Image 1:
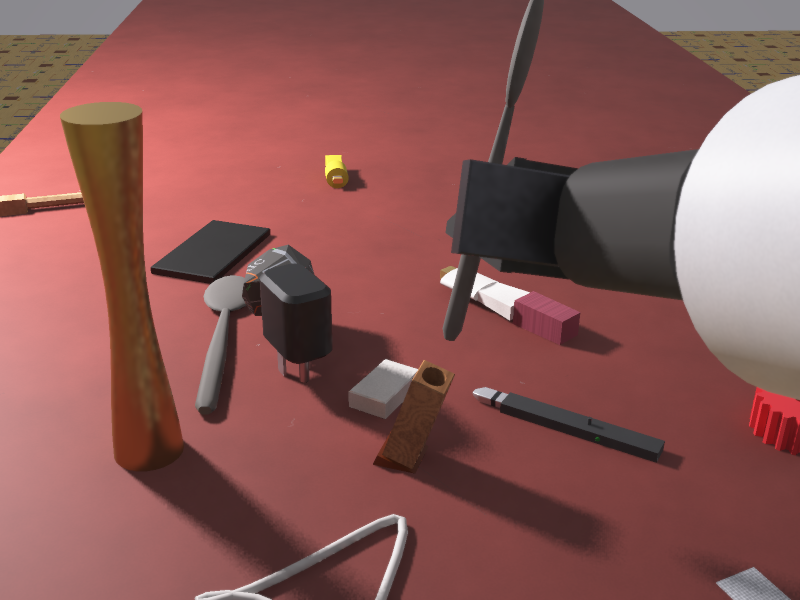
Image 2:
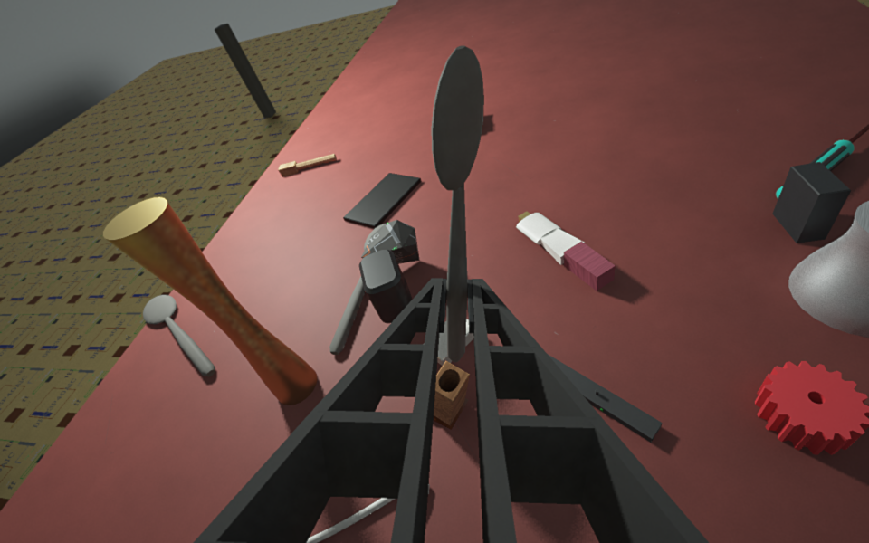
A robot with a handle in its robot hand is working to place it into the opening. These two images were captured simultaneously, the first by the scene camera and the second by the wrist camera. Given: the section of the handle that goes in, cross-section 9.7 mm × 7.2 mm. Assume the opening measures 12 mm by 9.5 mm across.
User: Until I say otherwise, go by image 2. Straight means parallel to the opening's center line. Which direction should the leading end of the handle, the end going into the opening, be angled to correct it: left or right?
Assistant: left

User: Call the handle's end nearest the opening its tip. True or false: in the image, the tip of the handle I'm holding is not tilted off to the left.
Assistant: True

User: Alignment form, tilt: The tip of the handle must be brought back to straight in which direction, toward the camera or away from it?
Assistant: The tip must be brought back 12° away from the camera.

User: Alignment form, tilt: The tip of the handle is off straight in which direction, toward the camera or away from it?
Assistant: The tip is off straight by 12° toward the camera.

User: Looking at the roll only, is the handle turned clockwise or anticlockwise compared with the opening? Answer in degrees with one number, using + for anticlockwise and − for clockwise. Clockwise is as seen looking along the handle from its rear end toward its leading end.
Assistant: -1

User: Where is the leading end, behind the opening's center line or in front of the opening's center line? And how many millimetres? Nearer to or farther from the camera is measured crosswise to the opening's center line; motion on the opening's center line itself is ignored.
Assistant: 6 mm behind

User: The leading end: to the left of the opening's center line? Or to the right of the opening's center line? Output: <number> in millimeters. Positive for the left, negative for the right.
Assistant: -2

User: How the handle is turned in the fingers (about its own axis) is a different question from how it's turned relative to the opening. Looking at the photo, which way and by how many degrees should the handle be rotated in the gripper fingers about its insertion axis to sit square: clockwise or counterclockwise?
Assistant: counterclockwise, 31°

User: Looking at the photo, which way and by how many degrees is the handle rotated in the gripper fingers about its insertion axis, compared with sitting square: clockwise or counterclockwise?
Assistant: clockwise, 31°
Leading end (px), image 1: (449, 338)
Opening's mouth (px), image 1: (434, 376)
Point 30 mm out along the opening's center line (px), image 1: (459, 316)
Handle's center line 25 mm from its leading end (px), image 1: (465, 279)
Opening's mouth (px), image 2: (449, 380)
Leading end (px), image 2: (456, 357)
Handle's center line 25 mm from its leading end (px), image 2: (456, 322)
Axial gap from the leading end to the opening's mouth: 16 mm
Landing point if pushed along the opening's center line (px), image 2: (454, 370)
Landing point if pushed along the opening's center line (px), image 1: (437, 368)
